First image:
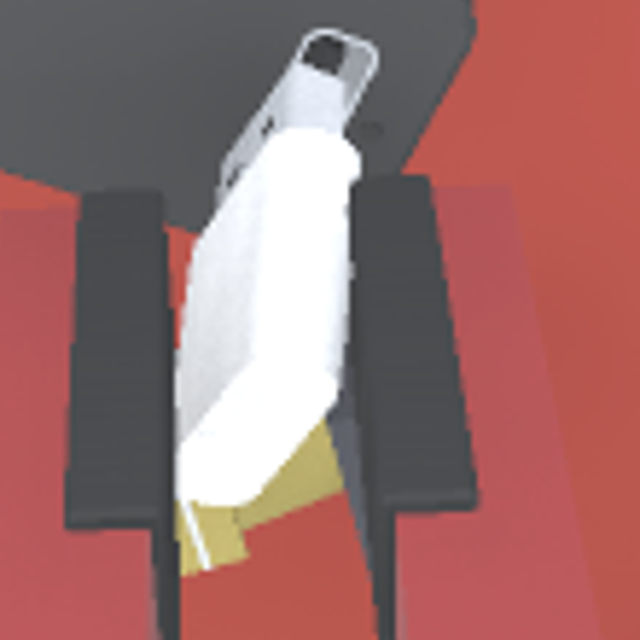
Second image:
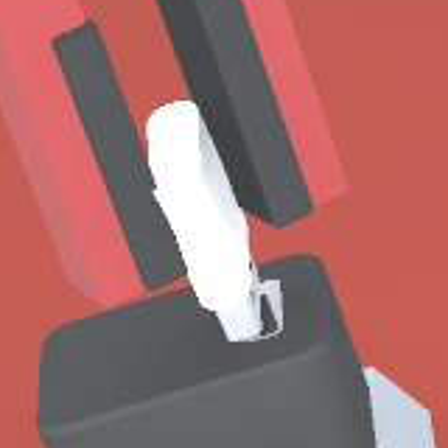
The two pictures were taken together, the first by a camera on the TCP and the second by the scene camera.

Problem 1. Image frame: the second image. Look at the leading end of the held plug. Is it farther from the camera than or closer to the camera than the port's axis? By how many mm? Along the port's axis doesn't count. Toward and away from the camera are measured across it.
0.5 mm closer
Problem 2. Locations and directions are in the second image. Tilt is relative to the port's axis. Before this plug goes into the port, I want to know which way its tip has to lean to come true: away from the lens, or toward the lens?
Toward the lens
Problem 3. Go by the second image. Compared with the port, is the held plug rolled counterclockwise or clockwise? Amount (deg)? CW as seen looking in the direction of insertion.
3 degrees clockwise
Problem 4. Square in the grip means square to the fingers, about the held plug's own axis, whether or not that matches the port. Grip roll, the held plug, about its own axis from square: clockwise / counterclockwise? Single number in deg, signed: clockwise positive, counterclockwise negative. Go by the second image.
+27
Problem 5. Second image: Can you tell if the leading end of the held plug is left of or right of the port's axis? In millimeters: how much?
2.1 mm left
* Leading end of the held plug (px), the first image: [283, 125]
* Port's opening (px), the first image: [310, 111]
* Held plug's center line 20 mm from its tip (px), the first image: [263, 310]
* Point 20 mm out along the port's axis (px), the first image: [311, 262]
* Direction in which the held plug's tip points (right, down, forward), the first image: [0.10, -0.77, 0.63]
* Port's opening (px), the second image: [260, 310]
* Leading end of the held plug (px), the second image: [243, 305]
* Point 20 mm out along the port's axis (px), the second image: [217, 199]
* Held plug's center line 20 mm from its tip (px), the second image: [200, 208]
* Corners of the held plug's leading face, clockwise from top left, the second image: [225, 277], [258, 268], [262, 335], [228, 344]
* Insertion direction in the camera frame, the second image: [0.27, 0.83, 0.49]
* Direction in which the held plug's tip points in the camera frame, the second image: [0.25, 0.72, 0.65]
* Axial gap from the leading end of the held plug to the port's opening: 2.1 mm
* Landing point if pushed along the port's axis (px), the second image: [247, 317]
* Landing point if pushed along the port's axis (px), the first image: [283, 111]
